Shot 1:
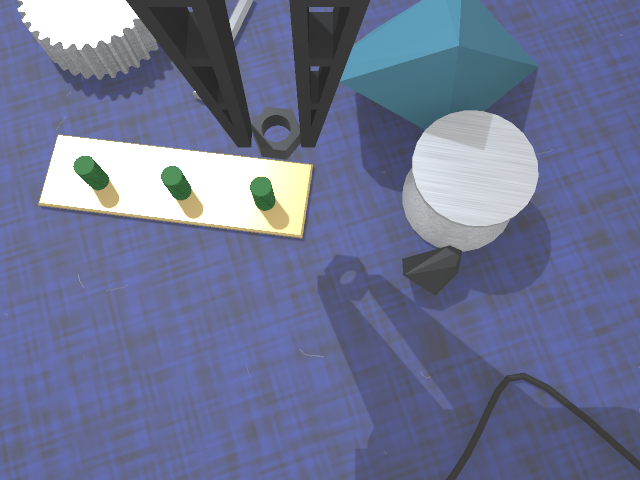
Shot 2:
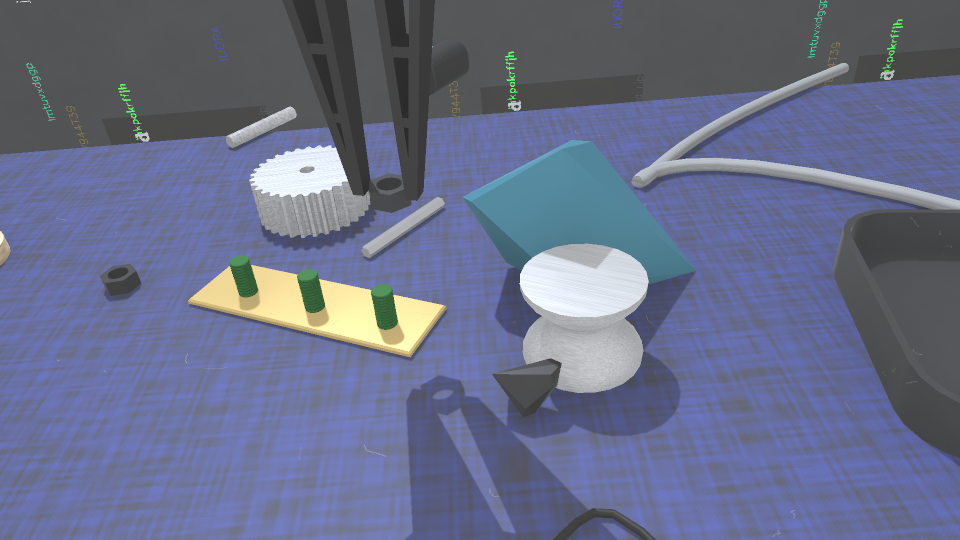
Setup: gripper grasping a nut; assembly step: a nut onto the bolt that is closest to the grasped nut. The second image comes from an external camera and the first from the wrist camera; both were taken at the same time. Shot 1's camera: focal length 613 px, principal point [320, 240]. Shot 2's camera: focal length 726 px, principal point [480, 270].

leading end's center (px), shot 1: [277, 138]
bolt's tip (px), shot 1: [260, 186]
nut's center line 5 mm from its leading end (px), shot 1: [276, 131]
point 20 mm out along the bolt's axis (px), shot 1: [253, 163]
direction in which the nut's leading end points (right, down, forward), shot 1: [0.00, 0.27, 0.96]
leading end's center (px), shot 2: [391, 202]
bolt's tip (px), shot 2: [381, 290]
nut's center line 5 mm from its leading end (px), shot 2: [389, 188]
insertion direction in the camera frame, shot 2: [0.07, 0.82, 0.56]
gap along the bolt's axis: 36 mm
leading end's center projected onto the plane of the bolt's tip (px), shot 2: [405, 291]
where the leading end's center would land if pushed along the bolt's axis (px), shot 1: [286, 184]
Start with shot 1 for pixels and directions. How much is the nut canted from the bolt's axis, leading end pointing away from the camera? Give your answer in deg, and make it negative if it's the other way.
1
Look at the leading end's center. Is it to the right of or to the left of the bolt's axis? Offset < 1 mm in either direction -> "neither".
right
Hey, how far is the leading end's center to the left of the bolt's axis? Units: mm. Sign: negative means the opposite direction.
-9
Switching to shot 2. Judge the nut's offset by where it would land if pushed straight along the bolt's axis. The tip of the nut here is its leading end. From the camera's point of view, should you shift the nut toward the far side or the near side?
The far side
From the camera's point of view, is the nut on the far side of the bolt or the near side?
The near side
